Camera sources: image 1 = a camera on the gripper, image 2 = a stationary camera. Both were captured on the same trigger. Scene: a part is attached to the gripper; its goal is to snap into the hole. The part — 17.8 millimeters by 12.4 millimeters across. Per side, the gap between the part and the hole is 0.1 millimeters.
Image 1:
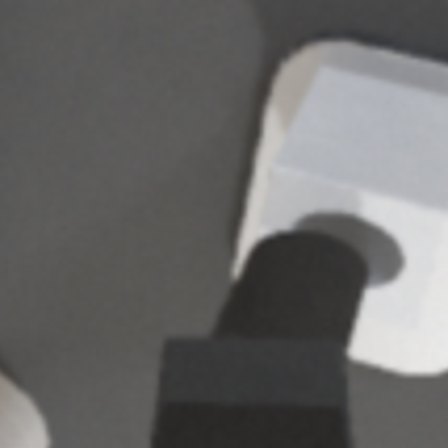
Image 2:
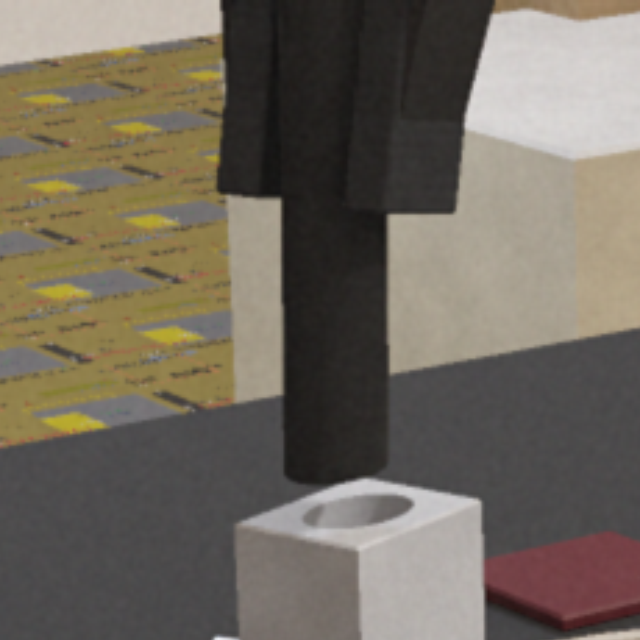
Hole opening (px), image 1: [344, 251]
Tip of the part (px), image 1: [307, 267]
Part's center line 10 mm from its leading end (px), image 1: [293, 305]
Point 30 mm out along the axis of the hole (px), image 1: [307, 365]
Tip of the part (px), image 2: [336, 466]
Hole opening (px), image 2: [358, 511]
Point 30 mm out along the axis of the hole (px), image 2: [350, 290]
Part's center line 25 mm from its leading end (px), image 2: [335, 281]
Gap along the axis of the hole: 7.2 mm
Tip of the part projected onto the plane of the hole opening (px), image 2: [338, 519]
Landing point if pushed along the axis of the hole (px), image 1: [315, 243]
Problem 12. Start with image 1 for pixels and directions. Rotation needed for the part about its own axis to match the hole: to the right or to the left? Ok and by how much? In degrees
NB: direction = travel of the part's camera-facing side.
Right, 10°
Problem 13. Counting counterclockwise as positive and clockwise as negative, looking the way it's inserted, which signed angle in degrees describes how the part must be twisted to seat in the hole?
-10°
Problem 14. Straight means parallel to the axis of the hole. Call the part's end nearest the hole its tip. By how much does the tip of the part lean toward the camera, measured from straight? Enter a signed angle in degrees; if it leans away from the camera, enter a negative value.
2°
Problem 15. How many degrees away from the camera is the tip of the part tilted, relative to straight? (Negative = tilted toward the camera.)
-2°
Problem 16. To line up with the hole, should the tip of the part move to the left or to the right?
Right
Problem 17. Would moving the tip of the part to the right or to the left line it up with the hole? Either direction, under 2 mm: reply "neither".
Right
